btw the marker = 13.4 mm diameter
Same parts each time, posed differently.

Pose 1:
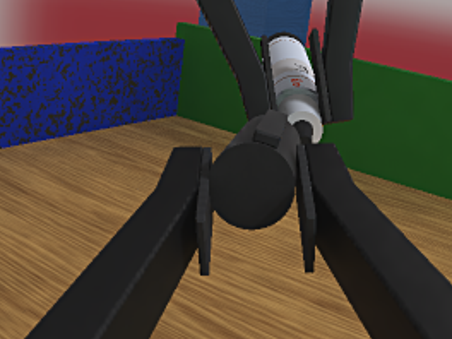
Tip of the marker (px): (304, 142)
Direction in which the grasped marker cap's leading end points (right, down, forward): [0.10, -0.12, 0.99]

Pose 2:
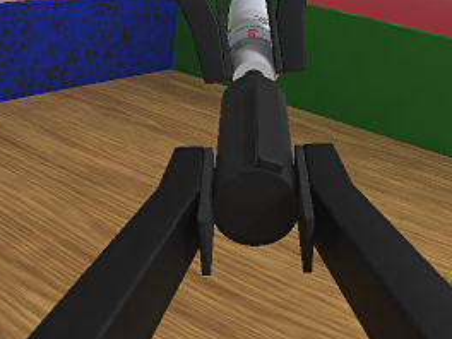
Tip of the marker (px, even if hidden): (253, 91)
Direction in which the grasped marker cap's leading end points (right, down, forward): [0.00, -0.41, 0.91]

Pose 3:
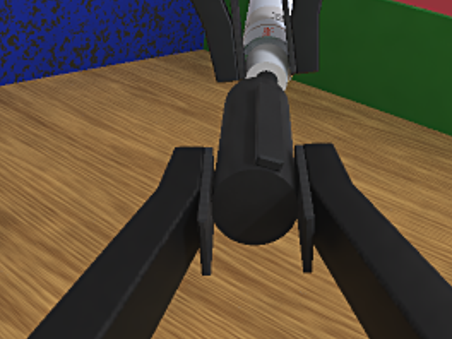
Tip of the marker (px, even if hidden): (265, 94)
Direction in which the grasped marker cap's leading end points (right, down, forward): [0.02, -0.40, 0.92]

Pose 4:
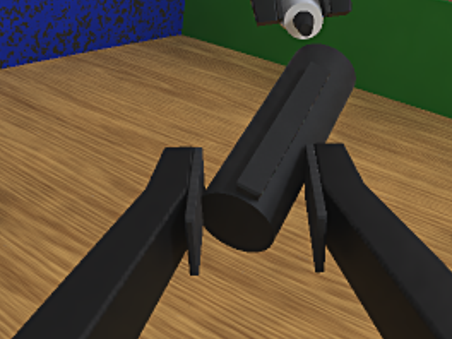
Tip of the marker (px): (306, 30)
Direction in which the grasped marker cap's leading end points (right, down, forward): [0.41, -0.63, 0.66]

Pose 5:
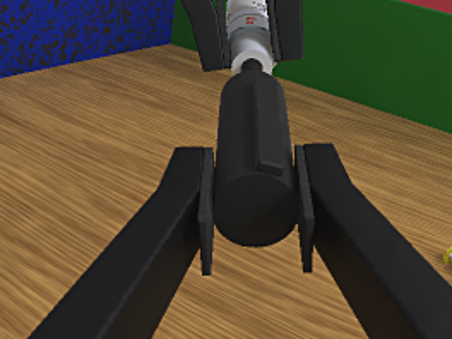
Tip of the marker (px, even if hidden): (252, 81)
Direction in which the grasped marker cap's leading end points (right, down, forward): [0.00, -0.45, 0.89]

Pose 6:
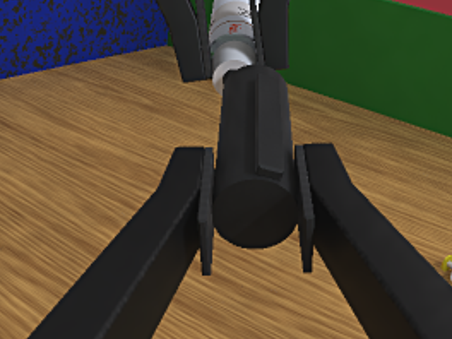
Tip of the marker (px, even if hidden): (233, 93)
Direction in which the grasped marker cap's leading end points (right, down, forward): [0.01, -0.49, 0.87]

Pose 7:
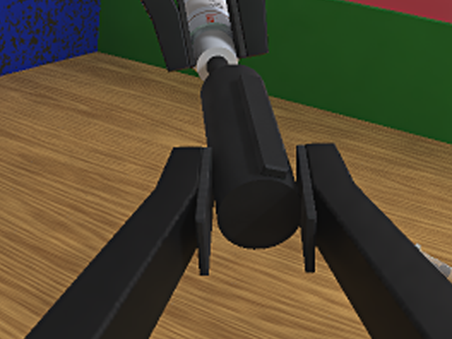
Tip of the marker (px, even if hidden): (220, 78)
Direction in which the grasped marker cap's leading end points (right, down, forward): [-0.12, -0.49, 0.86]

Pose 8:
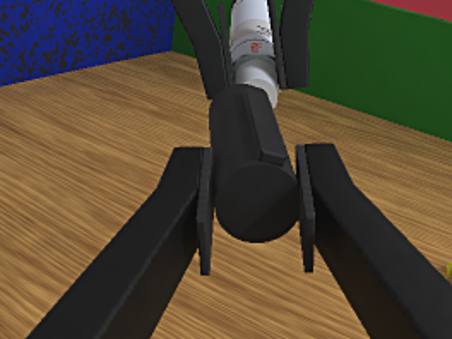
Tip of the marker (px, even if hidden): (257, 111)
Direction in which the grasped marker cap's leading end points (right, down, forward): [-0.07, -0.35, 0.93]
